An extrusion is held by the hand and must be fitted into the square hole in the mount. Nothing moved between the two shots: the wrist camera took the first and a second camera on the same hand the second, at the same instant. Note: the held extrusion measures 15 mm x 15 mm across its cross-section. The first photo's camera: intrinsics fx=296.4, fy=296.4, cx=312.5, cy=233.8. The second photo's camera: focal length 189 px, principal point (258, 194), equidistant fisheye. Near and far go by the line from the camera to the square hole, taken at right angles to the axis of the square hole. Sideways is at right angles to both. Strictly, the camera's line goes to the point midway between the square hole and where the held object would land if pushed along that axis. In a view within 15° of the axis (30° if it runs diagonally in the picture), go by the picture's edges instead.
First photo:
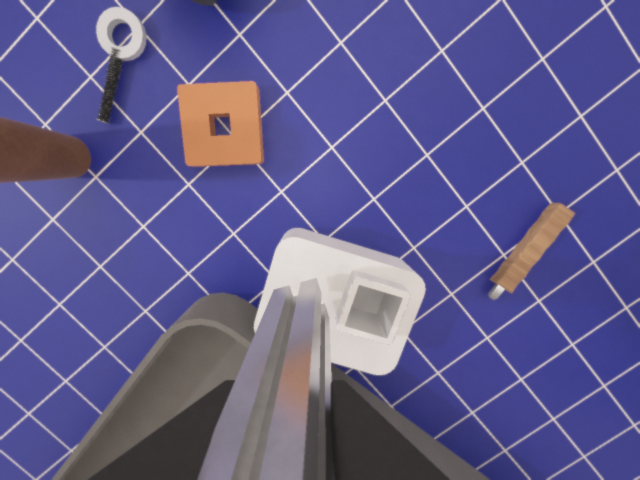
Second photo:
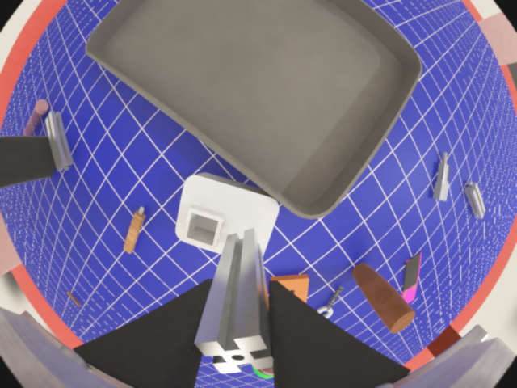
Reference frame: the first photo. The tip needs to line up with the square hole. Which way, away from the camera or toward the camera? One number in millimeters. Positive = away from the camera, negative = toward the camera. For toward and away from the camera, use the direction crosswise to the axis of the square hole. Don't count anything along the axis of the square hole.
10.0

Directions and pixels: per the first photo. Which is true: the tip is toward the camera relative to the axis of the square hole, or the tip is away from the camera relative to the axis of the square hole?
toward

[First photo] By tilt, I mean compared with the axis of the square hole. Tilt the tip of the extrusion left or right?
Left

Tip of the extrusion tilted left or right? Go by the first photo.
Right

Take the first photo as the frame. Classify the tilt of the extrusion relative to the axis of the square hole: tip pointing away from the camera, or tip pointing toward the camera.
toward

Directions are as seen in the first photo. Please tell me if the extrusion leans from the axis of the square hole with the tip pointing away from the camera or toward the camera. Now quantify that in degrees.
toward, 1.7°

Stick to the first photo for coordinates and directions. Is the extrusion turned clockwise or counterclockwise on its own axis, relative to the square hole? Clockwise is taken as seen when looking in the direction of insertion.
counterclockwise

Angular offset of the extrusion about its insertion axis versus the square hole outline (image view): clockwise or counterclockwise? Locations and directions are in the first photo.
counterclockwise

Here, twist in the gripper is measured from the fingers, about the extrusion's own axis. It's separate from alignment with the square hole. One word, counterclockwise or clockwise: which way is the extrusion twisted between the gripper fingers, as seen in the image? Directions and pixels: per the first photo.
counterclockwise

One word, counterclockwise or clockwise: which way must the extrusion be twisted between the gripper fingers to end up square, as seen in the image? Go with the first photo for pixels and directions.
clockwise
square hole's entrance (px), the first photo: (373, 312)
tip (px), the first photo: (301, 303)
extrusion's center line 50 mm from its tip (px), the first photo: (280, 431)
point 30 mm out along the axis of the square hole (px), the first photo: (395, 362)
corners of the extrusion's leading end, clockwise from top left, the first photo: (273, 289), (316, 277), (329, 317), (287, 328)
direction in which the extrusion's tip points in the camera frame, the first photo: [0.04, -0.21, 0.98]
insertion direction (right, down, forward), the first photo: [0.01, -0.18, 0.98]
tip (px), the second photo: (245, 243)
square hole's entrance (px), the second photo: (201, 229)
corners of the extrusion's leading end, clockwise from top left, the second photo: (227, 235), (254, 227), (262, 251), (236, 258)
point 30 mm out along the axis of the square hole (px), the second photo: (184, 253)
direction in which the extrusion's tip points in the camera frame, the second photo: [-0.04, -0.15, 0.99]
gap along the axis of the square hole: 5.8 mm
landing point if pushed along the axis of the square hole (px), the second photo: (245, 239)
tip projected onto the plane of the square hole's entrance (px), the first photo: (302, 297)
